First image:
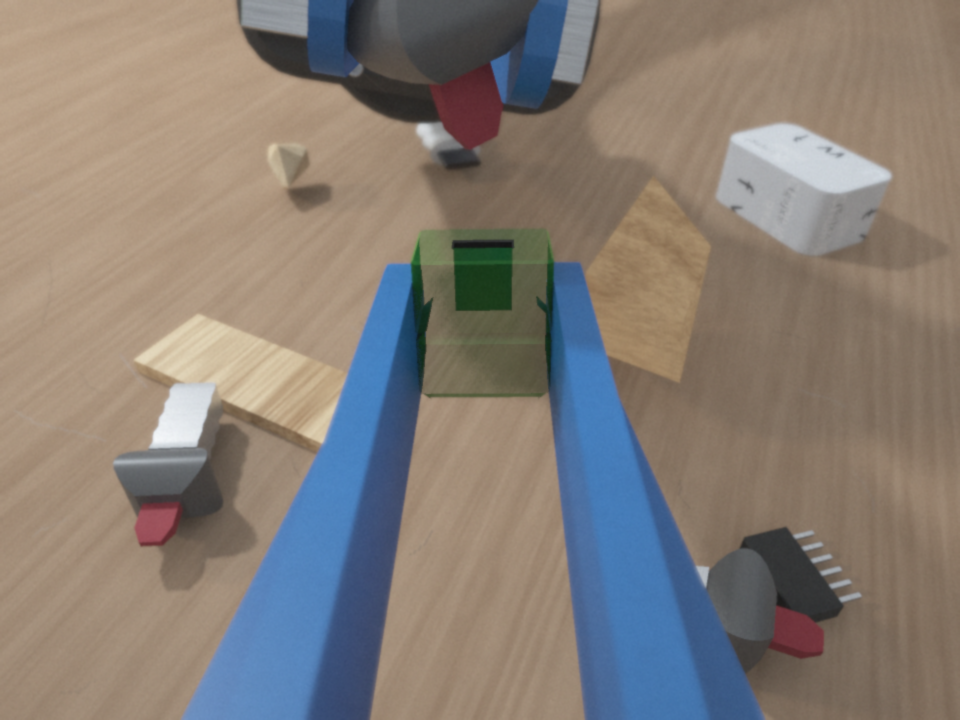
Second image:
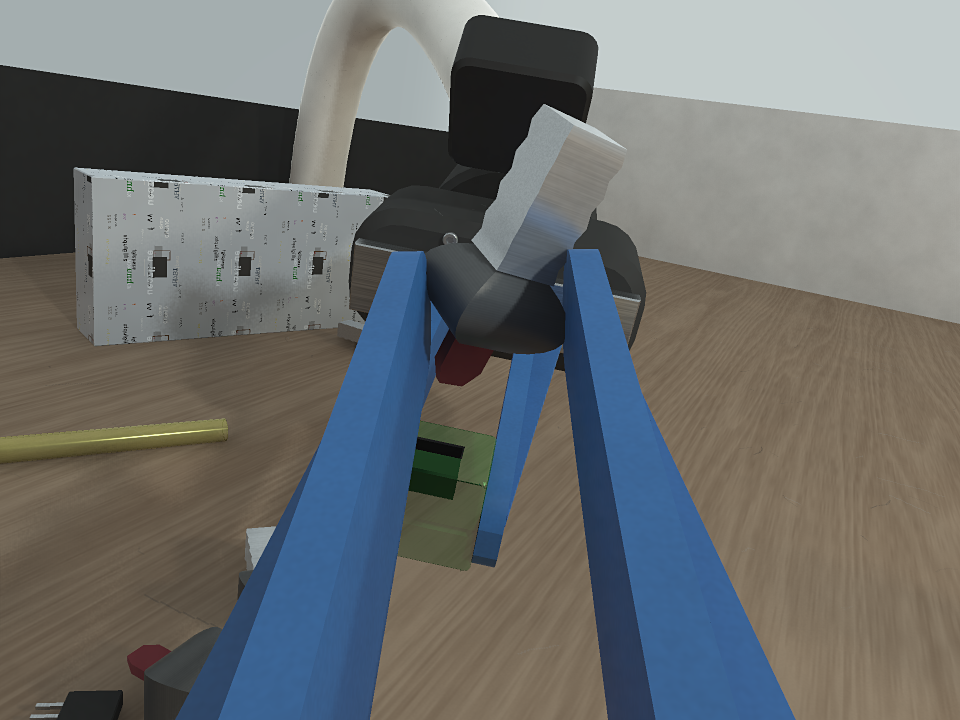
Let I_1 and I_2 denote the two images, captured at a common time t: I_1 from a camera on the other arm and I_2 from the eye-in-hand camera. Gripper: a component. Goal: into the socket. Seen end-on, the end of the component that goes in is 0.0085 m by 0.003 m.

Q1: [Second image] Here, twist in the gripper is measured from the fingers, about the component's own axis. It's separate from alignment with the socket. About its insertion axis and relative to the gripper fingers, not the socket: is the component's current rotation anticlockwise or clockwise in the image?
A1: anticlockwise

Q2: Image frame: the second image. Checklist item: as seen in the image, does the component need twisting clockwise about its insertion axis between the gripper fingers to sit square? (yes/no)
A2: Yes

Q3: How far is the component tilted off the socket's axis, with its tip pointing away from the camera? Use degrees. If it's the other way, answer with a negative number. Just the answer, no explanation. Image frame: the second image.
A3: -3.9

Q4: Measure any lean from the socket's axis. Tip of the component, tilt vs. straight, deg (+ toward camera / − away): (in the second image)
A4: 3.9°

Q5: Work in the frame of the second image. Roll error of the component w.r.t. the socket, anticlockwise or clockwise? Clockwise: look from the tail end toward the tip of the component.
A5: Anticlockwise

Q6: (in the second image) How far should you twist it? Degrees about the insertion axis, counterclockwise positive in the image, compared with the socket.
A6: -32.8
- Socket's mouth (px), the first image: (482, 243)
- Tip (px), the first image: (481, 142)
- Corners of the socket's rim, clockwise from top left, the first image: (454, 240), (511, 239), (512, 247), (453, 247)
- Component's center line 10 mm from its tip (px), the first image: (459, 72)
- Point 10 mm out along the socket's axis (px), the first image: (481, 178)
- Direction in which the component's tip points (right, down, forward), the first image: [0.30, 0.79, 0.53]
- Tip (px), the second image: (449, 381)
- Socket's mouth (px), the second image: (438, 447)
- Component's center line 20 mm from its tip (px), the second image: (499, 287)
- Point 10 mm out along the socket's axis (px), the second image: (445, 404)
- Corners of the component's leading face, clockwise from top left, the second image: (436, 377), (458, 380), (462, 386), (439, 382)
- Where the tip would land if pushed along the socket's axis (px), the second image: (438, 448)
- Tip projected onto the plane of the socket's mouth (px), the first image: (483, 242)
